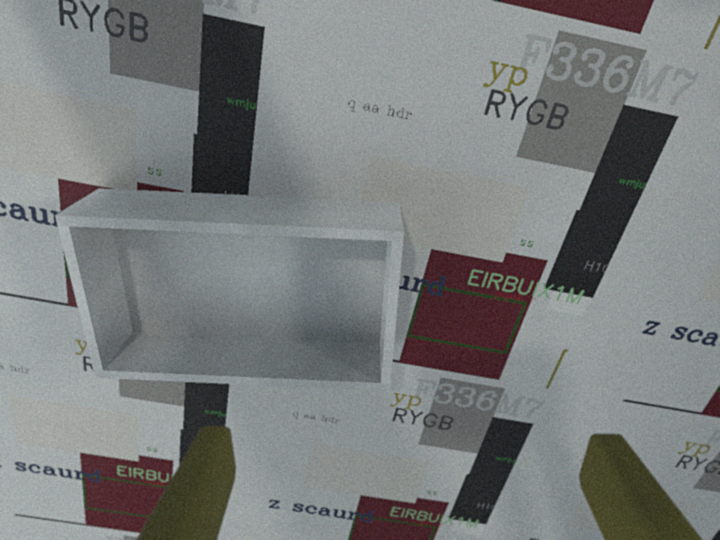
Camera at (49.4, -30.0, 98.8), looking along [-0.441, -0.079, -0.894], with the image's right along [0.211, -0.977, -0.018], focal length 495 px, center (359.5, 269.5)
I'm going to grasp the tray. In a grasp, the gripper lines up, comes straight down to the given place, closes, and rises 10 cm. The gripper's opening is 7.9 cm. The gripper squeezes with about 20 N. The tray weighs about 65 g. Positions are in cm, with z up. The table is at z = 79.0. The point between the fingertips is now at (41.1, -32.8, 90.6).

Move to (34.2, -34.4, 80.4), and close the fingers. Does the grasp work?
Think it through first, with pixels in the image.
Open fingertips: (306, 391) and (472, 394)
Their height above the table: 1.4 cm
Way in: clear.
Between the pads: nothing. They close 0.8 cm to the side of it.
Answer: No.

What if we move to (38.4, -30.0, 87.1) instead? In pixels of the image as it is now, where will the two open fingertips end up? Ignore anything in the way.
(163, 409) and (419, 414)

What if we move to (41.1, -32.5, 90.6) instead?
(224, 448) and (575, 455)

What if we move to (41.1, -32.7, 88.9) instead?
(247, 395) and (556, 401)

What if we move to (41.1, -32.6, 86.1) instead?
(265, 337) and (523, 341)

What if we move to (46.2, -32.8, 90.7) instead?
(260, 249) and (704, 255)

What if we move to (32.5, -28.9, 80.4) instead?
(188, 400) and (352, 402)
